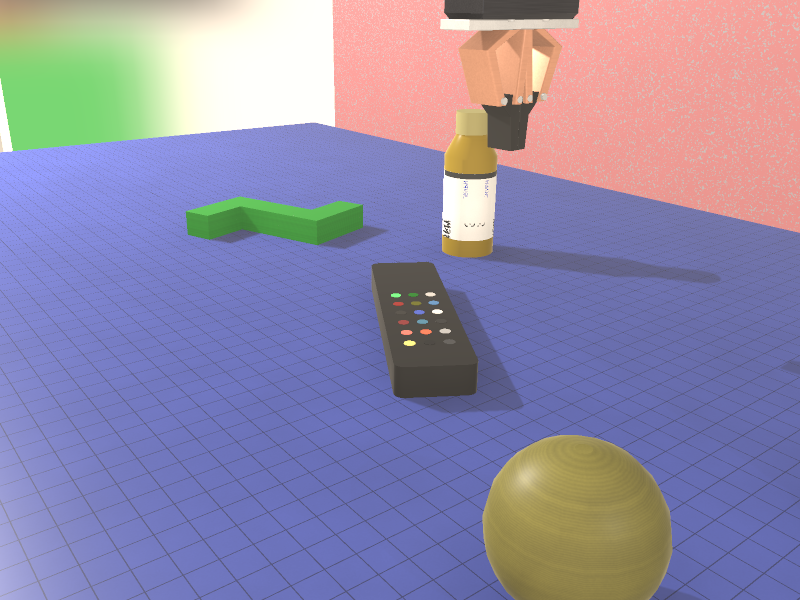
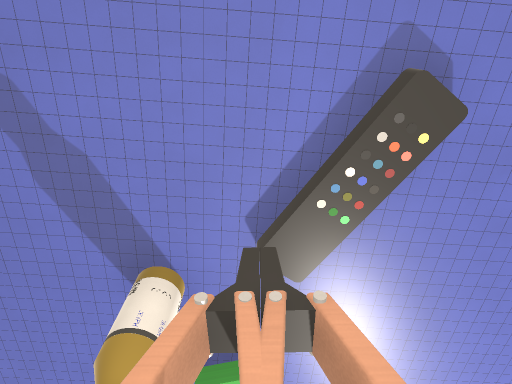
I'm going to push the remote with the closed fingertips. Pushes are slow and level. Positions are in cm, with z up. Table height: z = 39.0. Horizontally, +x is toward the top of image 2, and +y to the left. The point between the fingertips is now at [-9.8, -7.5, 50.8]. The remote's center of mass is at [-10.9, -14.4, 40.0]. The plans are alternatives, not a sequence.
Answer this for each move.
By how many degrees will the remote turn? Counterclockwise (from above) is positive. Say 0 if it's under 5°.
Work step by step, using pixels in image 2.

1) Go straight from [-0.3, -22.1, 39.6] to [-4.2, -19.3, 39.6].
Center of mass: [347, 187]
Path: [485, 35] to [427, 98]
Looking along the push, its line passes 0.1 cm left of the center of mass.
That leaves almost no lever to turn it.
Answer: 0

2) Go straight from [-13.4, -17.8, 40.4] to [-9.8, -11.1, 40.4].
Center of mass: [347, 187]
Path: [387, 219] to [306, 176]
Looking along the push, its line passes 0.6 cm left of the center of mass.
Pushing on the left turns it clockwise.
Answer: -25
